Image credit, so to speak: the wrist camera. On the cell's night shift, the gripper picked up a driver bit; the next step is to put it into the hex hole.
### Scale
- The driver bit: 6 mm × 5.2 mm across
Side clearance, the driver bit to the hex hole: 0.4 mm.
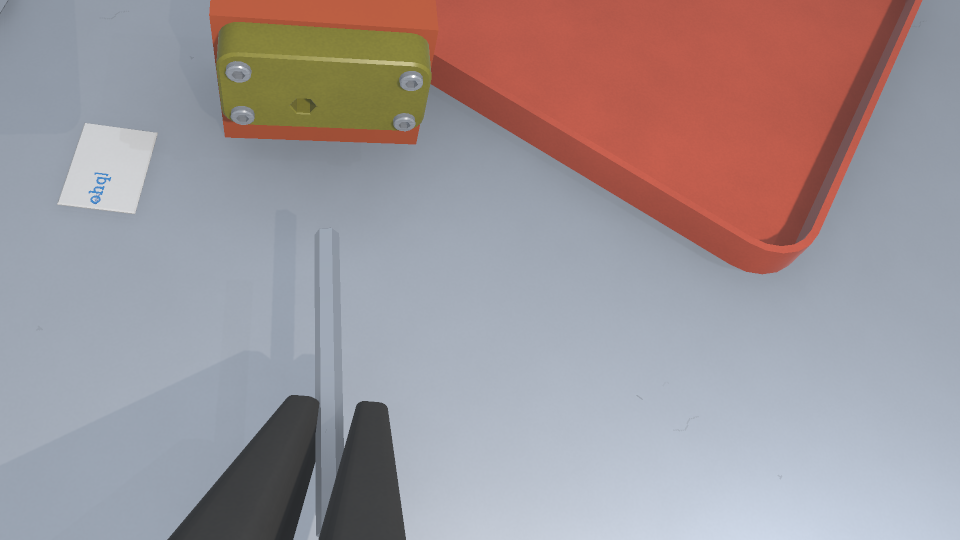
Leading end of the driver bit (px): (326, 232)
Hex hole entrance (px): (303, 106)
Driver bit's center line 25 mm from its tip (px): (328, 324)
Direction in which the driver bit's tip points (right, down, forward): [-0.10, -0.86, 0.49]
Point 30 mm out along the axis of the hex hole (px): (302, 199)
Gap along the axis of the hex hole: 41.9 mm
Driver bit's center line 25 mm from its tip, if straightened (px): (327, 326)
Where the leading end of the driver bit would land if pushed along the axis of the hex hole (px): (325, 98)
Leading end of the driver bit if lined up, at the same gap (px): (302, 240)
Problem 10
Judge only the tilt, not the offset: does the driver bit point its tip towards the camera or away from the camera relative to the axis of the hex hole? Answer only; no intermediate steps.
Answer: Away
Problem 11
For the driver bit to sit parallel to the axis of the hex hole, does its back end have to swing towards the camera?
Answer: No
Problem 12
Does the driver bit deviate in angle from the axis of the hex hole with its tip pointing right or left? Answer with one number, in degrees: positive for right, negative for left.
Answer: 0
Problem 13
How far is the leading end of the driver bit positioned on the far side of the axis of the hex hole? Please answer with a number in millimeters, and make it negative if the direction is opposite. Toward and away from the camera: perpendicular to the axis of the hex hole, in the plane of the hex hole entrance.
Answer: -3.5
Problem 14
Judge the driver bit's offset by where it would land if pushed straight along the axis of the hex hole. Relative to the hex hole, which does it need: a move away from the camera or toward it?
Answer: away
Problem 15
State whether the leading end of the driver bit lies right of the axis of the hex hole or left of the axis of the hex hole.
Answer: Right
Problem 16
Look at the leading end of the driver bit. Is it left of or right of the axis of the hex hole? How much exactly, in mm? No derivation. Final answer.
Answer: 5.8 mm right
